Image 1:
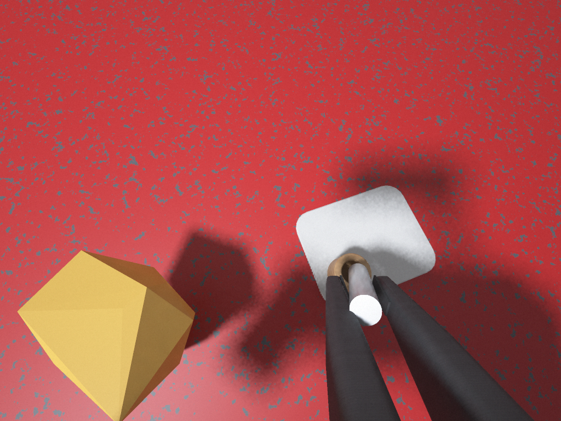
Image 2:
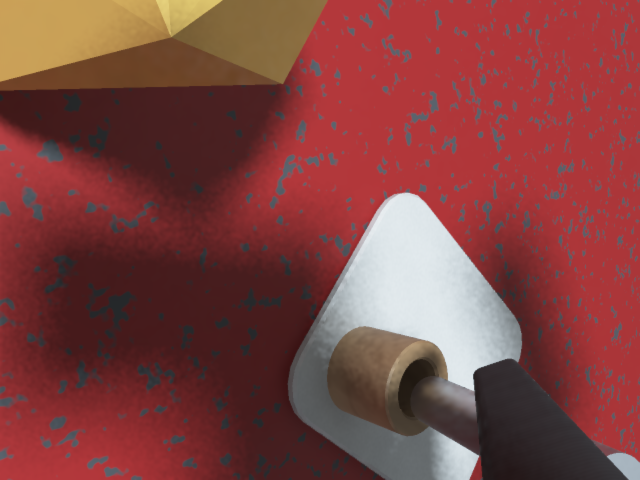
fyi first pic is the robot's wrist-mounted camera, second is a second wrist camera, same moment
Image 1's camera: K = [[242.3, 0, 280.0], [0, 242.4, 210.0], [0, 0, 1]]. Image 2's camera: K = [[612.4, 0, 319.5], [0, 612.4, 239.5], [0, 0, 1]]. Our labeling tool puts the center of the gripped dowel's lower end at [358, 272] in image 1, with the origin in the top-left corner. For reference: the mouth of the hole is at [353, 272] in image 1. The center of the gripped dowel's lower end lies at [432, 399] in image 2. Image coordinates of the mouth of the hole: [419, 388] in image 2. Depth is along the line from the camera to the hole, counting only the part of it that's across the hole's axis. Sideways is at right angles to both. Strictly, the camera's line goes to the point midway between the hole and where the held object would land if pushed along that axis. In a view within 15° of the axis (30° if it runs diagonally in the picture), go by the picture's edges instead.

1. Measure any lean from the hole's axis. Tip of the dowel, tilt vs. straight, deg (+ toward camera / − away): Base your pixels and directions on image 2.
-24°
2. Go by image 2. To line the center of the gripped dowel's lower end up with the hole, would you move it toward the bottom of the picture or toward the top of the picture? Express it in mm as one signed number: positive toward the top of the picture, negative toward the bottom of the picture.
1.3
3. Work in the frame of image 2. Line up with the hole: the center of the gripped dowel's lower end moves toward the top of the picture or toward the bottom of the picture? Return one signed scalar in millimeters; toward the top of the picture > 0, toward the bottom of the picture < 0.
1.3
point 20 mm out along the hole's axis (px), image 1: [367, 268]
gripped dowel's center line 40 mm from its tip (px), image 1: [363, 301]
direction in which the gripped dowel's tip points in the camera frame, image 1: [0.26, 0.01, 0.96]
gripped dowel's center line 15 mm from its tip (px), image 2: [473, 420]
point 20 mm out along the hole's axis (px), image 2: [509, 417]
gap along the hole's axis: 3.0 mm
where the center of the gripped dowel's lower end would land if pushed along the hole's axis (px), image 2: [420, 395]
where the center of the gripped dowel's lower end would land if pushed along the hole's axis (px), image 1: [356, 273]
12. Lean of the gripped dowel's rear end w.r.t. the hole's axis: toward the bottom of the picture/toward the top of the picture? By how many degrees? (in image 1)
down, 13°
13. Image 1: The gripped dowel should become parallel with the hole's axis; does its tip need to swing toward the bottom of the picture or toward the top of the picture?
down
